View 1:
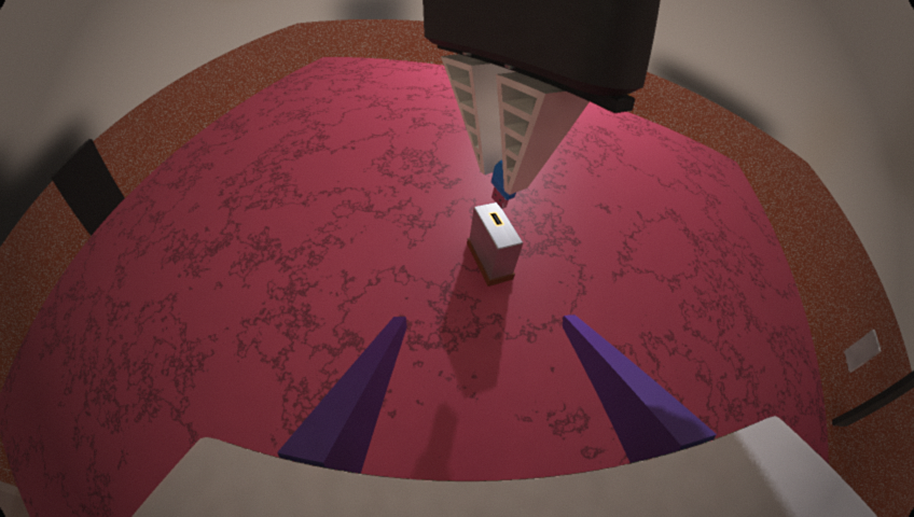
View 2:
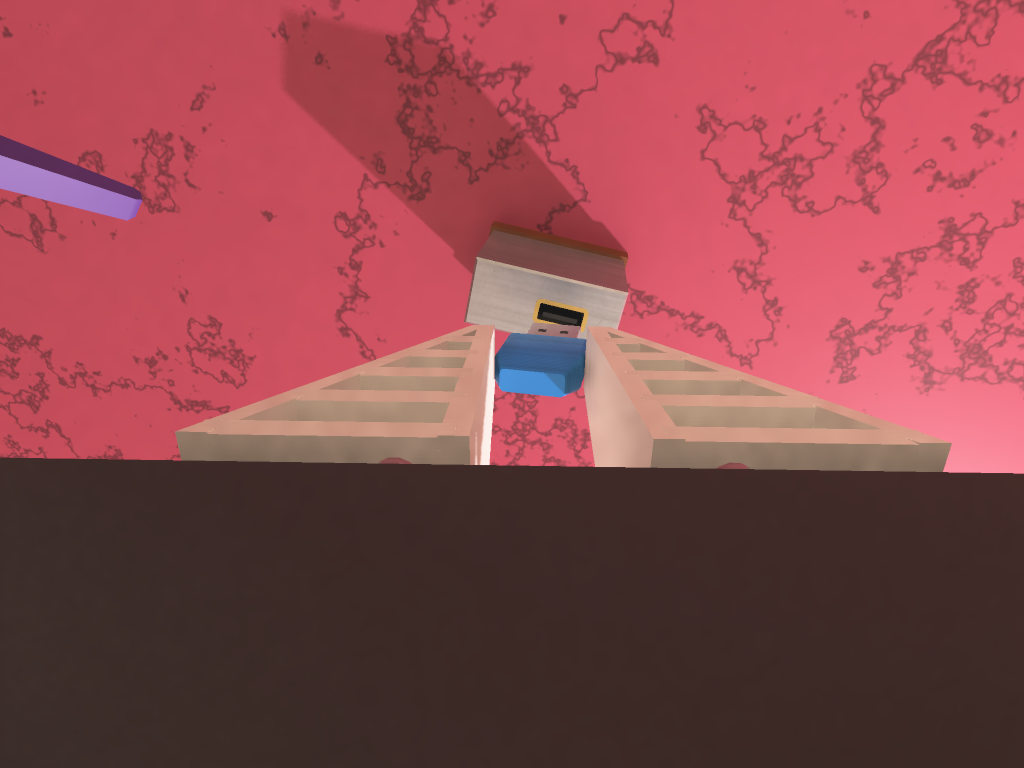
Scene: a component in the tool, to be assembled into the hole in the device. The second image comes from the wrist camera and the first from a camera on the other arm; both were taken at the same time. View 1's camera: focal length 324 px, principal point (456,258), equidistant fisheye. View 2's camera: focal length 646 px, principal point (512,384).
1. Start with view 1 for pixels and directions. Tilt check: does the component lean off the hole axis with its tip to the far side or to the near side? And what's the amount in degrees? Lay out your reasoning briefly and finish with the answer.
If it were straight, the component would be seen about 50° from end-on
It's seen about 45° from end-on
Its back end leans 50 - 45 = 5° to the near side, so its tip points to the far side
So: 5 deg to the far side
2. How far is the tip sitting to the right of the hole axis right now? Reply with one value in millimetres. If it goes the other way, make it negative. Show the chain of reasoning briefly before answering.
Tip at (498,202), hole at (496,218)
Gap along the axis ≈ 15.9 mm
Pushed straight in, it lands at (495,219)
Its miss has a component of 1.0 px left
Scale that way ≈ 1.43 px/mm
Offset = 1.0 / 1.43 = 0.7 mm
So: -0.7
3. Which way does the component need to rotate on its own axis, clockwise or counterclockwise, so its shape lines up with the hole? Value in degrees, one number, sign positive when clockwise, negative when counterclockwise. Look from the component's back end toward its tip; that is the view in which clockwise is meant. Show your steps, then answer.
Across its tip, its midline runs from (493,196) to (503,208)
Matched to the hole, that would run from (495,196) to (502,209)
So it's rolled about 11° counterclockwise
So: 11
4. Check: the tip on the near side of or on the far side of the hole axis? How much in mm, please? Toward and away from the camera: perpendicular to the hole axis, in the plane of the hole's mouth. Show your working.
View 1: tip at (498,202), hole at (496,218)
View 2: tip at (556,332), hole at (560,315)
Let g be the gap along the axis, d the offset away from view 1's camera, and s the offset to the right in view 1
s ≈ -0.7 mm
In view 1 it looks 11.0 mm out along the axis: 0.73 g + 0.68 d = 11.0
In view 2 it looks -0.3 mm across the axis (right is positive): 0.78 d - 0.62 s = -0.3
Solving: g = 15.9 mm, d = -0.9 mm
So: 0.9 mm to the near side
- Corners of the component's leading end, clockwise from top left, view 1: (490,197), (496,195), (506,207), (501,209)
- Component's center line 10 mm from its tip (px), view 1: (501,191)
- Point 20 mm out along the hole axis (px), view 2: (556,343)
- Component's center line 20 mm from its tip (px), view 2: (542,361)
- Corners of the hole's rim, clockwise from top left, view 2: (540,302), (584,313), (580,329), (536,318)
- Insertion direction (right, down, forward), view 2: [0.12, -0.42, 0.90]
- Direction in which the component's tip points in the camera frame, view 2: [0.22, -0.39, 0.89]
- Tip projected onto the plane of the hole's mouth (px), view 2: (559,311)
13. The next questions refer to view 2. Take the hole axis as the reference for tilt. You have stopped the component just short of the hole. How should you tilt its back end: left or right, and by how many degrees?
Right, 6°
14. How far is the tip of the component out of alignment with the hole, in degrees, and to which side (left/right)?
6 degrees, right
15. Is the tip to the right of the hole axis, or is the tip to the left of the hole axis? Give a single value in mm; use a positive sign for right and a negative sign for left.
-0.3
